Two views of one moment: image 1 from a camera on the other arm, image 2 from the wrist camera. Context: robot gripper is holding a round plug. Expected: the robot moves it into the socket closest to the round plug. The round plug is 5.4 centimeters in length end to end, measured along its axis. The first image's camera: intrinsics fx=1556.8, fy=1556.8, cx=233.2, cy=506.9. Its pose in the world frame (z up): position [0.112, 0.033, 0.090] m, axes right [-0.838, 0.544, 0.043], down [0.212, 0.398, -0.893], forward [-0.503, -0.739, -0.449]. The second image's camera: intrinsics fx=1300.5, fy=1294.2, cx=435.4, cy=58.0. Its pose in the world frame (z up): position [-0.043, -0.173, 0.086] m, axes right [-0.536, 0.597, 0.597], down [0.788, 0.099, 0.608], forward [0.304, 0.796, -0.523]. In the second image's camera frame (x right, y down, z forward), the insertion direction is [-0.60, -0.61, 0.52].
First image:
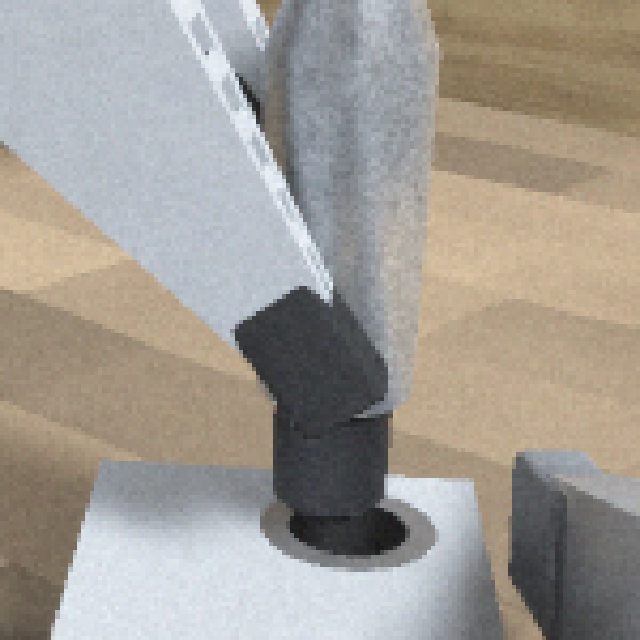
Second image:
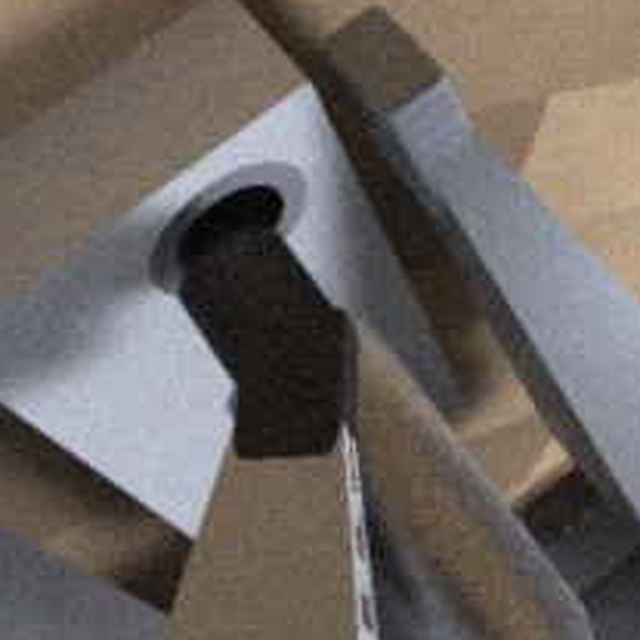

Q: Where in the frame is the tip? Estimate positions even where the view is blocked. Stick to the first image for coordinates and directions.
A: x=328, y=500

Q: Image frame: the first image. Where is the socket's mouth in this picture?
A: x=348, y=527

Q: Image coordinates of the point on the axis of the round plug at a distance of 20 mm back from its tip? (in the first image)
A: x=337, y=325

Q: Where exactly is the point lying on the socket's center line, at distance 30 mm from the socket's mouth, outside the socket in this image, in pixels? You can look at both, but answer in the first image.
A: x=372, y=248

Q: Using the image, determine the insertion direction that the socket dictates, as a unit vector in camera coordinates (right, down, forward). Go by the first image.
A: [-0.04, 0.89, 0.45]

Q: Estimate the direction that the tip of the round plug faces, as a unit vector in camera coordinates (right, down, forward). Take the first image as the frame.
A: [-0.01, 0.85, 0.53]

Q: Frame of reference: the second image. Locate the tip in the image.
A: x=221, y=255

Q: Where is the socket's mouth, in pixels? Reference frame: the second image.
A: x=231, y=230

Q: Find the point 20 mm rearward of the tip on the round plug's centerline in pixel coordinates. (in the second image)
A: x=333, y=414

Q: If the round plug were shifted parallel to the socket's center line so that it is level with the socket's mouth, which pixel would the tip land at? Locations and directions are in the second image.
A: x=209, y=239

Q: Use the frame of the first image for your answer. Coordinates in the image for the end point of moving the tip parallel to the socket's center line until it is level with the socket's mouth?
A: x=326, y=521

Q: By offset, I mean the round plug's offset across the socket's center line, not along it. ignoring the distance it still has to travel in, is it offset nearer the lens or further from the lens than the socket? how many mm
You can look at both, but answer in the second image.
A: nearer the lens, 1.2 mm

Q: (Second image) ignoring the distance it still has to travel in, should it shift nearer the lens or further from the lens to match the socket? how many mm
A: further from the lens, 1.2 mm

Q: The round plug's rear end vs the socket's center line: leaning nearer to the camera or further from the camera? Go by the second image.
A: further

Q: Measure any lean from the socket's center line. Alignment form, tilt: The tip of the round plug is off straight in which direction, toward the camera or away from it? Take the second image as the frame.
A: The tip is off straight by 5° toward the camera.

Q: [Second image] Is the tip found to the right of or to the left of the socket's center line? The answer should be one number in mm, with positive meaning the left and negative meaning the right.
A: 2.2

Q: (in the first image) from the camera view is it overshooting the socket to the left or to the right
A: to the left
